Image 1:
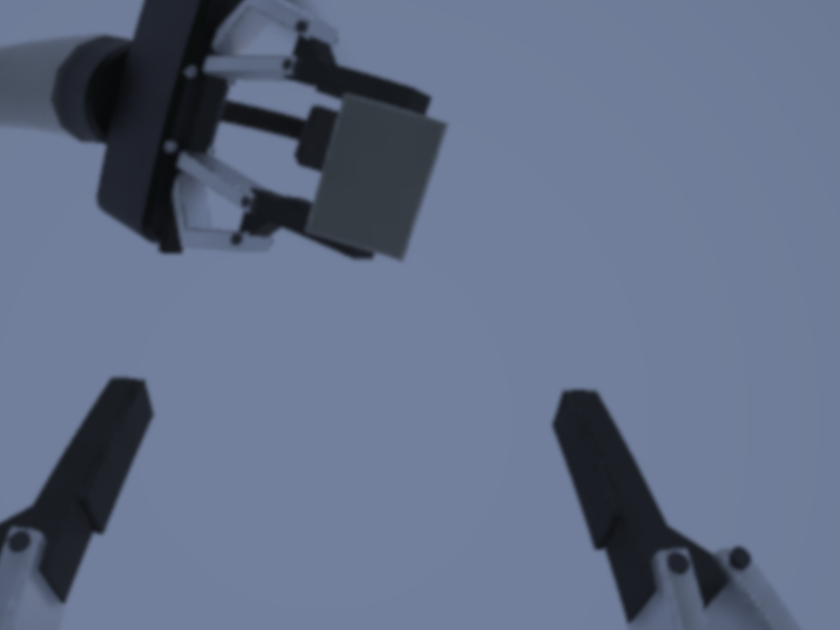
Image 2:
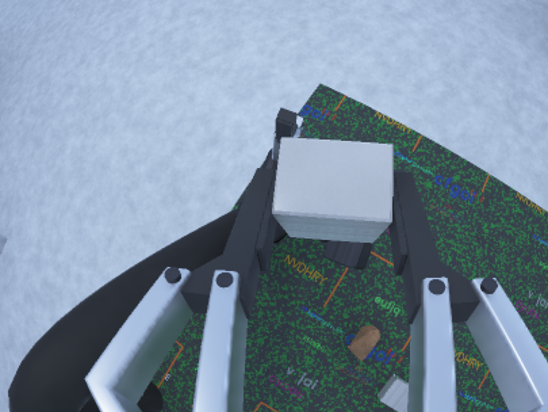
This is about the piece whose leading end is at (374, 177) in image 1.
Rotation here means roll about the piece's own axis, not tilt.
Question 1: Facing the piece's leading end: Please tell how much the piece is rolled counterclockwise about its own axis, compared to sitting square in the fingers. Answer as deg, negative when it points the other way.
2
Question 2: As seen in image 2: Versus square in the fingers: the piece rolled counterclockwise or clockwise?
Clockwise
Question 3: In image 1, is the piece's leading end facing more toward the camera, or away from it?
Toward
